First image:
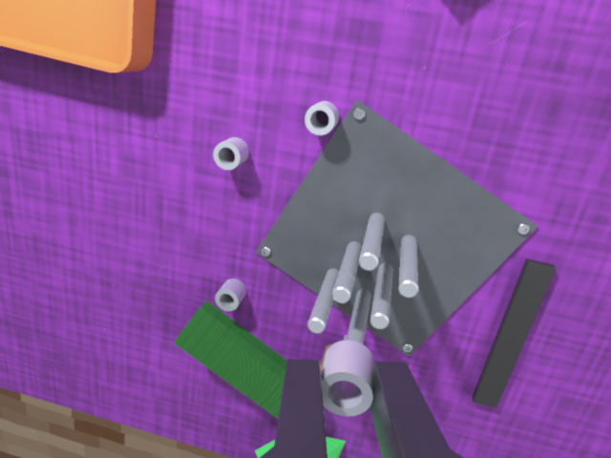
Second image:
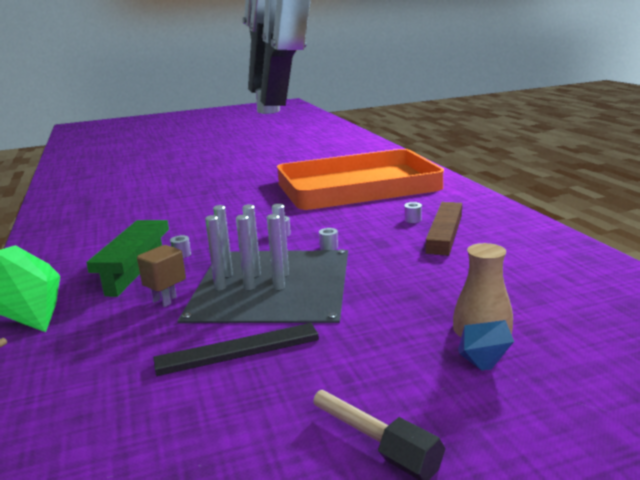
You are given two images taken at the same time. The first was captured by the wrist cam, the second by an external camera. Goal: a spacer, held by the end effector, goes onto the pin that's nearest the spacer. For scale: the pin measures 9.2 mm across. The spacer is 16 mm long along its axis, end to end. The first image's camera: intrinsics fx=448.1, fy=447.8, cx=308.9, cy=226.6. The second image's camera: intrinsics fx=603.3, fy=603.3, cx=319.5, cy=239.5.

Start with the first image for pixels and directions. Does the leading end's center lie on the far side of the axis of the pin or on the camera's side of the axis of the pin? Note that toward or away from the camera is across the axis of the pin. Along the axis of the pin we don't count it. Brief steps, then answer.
The first image: leading end at (349, 360), pin at (368, 262)
The second image: leading end at (268, 111), pin at (277, 205)
Let g be the gap along the axis, d the offset away from the first image's camera, and s the offset to the right in the first image
s ≈ 0.1 mm
In the first image it looks 32.5 mm out along the axis: 0.44 g + 0.9 d = 32.5
In the second image it looks 68.3 mm out along the axis: 0.95 g - 0.08 d - 0.31 s = 68.3
Solving: g = 72.0 mm, d = 0.9 mm
So: Far side
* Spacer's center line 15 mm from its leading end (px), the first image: (345, 392)
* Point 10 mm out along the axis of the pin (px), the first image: (366, 272)
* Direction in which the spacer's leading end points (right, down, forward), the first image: [0.16, -0.36, 0.92]
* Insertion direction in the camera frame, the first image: [0.21, -0.36, 0.91]
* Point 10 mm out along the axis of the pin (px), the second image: (276, 193)
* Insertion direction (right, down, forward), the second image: [0.05, 0.92, 0.38]
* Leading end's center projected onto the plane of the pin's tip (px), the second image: (276, 205)
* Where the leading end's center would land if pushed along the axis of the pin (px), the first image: (368, 264)
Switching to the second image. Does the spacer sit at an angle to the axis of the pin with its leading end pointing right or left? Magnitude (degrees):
Left, 1°
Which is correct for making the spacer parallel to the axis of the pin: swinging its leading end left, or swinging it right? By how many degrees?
Right, 1°
